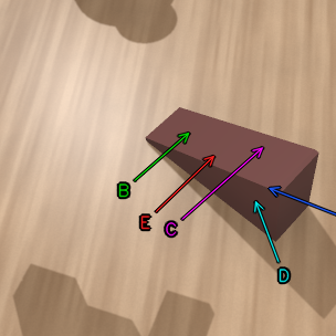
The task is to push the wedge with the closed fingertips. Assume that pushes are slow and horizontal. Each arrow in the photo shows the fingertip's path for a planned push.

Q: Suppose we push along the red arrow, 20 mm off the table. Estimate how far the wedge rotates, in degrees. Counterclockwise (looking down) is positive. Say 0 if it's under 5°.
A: -26
